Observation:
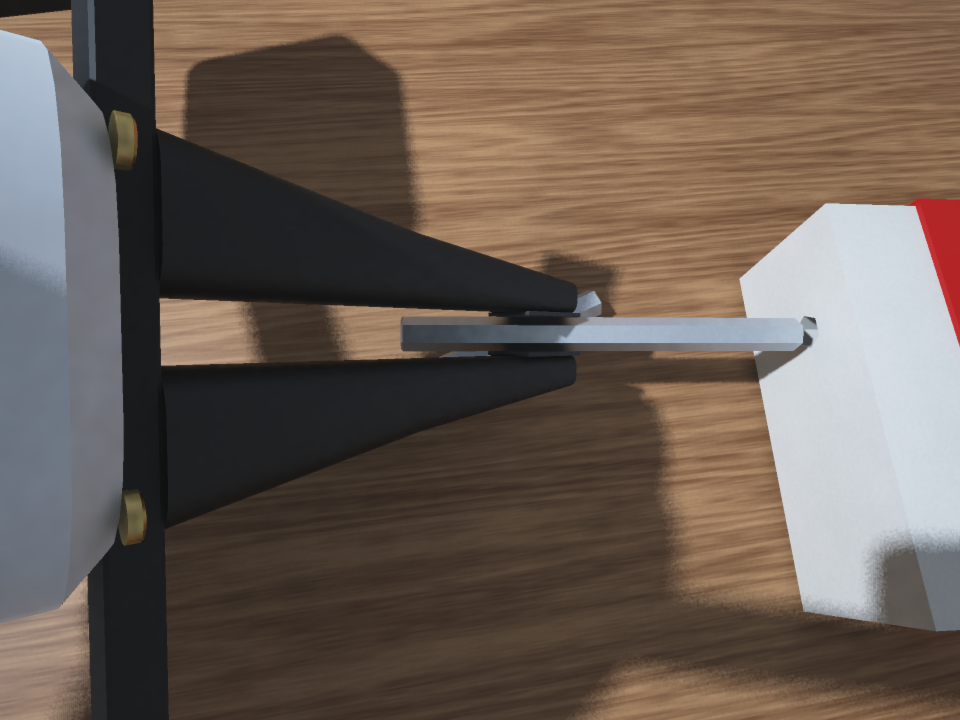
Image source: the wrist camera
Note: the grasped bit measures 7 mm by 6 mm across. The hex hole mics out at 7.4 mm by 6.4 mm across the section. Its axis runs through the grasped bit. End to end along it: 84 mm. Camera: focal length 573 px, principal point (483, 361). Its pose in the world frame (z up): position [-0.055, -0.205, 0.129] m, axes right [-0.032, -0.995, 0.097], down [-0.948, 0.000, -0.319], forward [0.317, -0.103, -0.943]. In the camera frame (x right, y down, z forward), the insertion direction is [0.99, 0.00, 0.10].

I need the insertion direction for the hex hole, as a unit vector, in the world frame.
[0.00, -1.00, 0.00]
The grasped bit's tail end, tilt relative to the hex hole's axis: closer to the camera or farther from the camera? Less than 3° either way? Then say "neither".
neither
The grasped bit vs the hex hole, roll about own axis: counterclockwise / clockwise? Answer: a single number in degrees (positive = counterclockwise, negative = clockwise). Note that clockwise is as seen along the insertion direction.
-21
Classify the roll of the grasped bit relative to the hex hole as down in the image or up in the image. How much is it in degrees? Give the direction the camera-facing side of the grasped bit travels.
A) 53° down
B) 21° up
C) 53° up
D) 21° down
D
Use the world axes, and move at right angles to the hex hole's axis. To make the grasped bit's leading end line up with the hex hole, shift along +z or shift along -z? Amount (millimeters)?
+z, 0.3 mm
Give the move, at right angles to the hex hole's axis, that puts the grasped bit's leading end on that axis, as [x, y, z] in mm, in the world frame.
[0.5, 0.0, 0.3]
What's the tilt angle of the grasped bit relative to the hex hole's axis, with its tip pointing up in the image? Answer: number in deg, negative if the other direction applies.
0
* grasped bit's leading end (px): (795, 334)
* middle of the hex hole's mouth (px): (807, 331)
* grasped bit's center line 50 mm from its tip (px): (566, 334)
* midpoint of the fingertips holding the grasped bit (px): (559, 334)
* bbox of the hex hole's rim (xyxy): [796, 316, 818, 347]
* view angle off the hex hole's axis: 55°
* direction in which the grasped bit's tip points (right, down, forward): [0.99, 0.00, 0.10]
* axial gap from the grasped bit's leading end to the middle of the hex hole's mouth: 2.6 mm
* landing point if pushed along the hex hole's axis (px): (807, 334)
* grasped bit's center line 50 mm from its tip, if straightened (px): (567, 333)
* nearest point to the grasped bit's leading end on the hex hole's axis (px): (796, 331)
